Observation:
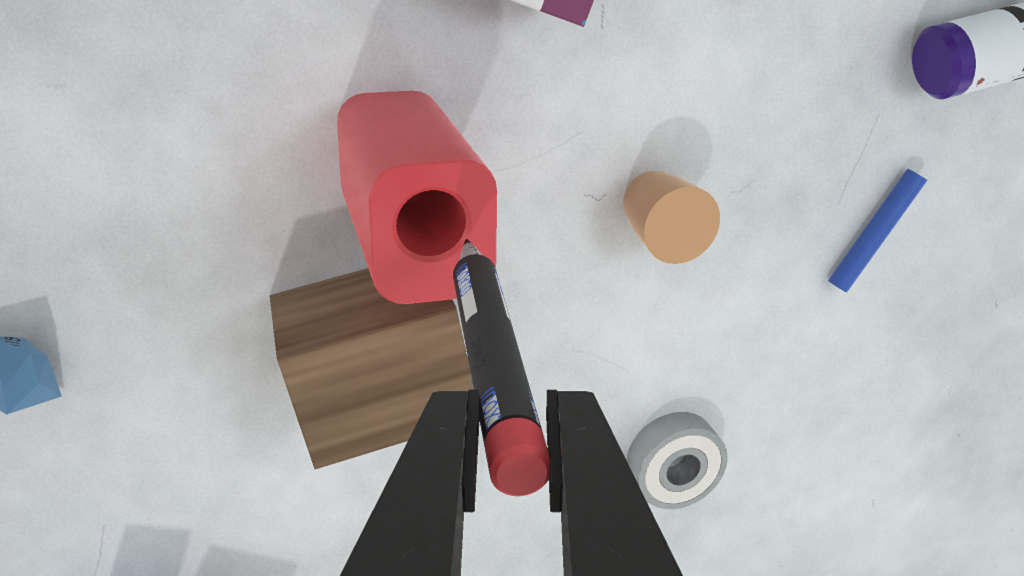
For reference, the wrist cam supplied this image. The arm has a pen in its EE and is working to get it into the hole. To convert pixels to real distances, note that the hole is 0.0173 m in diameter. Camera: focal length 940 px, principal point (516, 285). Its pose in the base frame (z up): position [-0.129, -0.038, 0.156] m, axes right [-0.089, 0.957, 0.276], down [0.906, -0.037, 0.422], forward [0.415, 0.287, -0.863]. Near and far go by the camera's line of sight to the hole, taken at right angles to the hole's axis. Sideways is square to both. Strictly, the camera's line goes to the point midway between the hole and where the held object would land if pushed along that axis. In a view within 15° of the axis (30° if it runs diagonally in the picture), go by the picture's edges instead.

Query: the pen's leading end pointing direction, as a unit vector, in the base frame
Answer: [-0.01, 0.14, -0.99]
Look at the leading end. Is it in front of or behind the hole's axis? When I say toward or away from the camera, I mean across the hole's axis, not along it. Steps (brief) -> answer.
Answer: Leading end at (466, 240), hole at (432, 225)
Gap along the axis ≈ 1.3 mm
Pushed straight in, it lands at (465, 238)
Its miss has a component of 27.9 px away from the viewer
Scale that way ≈ 3.71 px/mm
Offset = 27.9 / 3.71 = 7.5 mm
Final answer: behind
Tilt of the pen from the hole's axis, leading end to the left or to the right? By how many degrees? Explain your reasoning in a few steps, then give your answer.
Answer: Leading end at (466, 240)
50 mm back along its center line: (489, 338)
If it were straight, that would be at (524, 336)
The difference has a component of 31.1 px to the left
At about 5.04 px/mm, that's 31.1 / 5.04 = 6.2 mm
Its rear end leans asin(6.2 / 50) = 7° that way, so its leading end points to the right
Final answer: right, 7°
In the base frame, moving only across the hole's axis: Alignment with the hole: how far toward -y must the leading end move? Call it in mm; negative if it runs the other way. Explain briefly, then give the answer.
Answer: Move to the right ≈ -5.4 mm, along [-0.51, 0.86, 0.00]
Move away from the viewer ≈ -7.5 mm, along [0.86, 0.51, 0.00]
y: -5.4 × 0.86 + -7.5 × 0.51 = -8.5 mm
Final answer: 8.5
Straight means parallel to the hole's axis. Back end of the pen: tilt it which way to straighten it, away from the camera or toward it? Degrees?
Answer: Away from the camera, 4°
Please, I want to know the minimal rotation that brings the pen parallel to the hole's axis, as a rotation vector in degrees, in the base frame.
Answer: [-8, 0, 0]
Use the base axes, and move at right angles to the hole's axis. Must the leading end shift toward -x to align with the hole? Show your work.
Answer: Move to the right ≈ -5.4 mm, along [-0.51, 0.86, 0.00]
Move away from the viewer ≈ -7.5 mm, along [0.86, 0.51, 0.00]
x: -5.4 × -0.51 + -7.5 × 0.86 = -3.7 mm
Final answer: yes
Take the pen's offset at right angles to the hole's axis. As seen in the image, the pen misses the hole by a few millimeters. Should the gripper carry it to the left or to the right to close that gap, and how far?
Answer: To the left, 5.4 mm
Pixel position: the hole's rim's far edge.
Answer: (448, 253)
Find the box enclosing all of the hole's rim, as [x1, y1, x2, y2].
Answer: [397, 191, 466, 258]
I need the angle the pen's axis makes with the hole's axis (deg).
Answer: 8°
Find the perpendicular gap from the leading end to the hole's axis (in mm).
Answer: 9.3 mm
